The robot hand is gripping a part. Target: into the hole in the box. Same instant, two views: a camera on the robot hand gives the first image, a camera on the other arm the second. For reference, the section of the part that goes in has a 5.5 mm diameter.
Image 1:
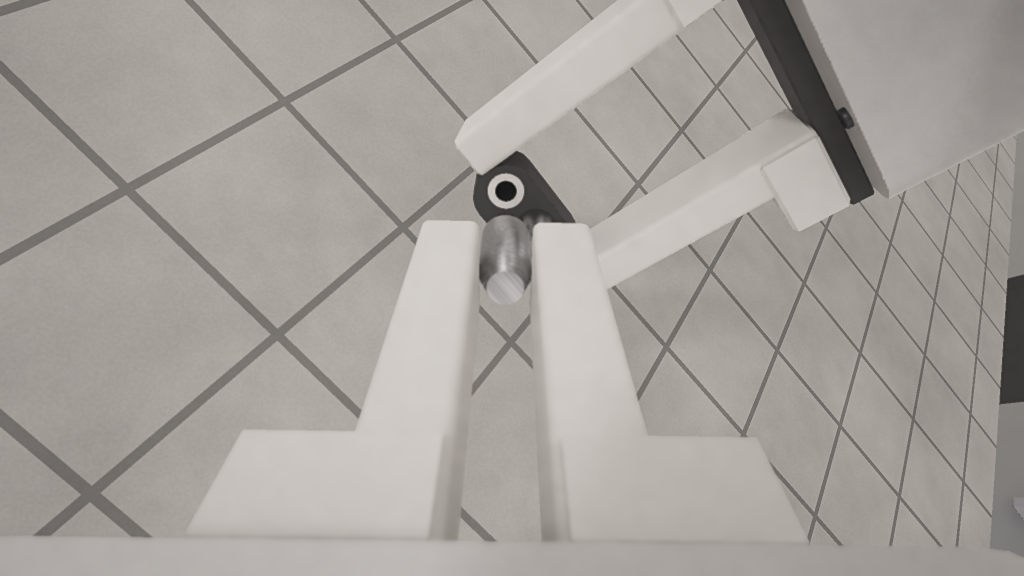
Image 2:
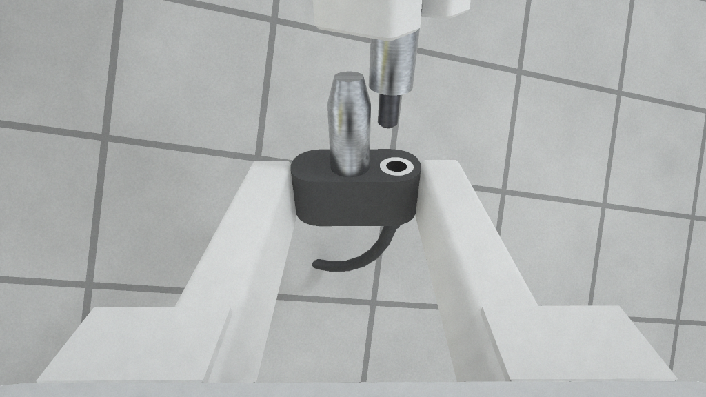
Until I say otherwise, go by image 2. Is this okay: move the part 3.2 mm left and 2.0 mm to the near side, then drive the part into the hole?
No. That move goes the wrong way. Move the part 3.2 mm right and 2.0 mm to the near side. Then guide it straight in.
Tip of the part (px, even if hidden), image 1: (505, 221)
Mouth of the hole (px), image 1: (505, 191)
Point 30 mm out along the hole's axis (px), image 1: (504, 237)
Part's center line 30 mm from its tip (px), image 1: (505, 272)
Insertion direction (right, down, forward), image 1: [-0.01, -0.50, 0.87]
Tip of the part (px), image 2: (387, 125)
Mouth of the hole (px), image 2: (396, 166)
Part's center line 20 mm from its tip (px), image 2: (393, 50)
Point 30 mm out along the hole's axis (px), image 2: (404, 60)
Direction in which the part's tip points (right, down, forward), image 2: [-0.02, 0.77, 0.63]
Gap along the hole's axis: 11.8 mm
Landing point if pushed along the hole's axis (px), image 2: (385, 162)
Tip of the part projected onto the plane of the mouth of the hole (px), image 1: (506, 204)
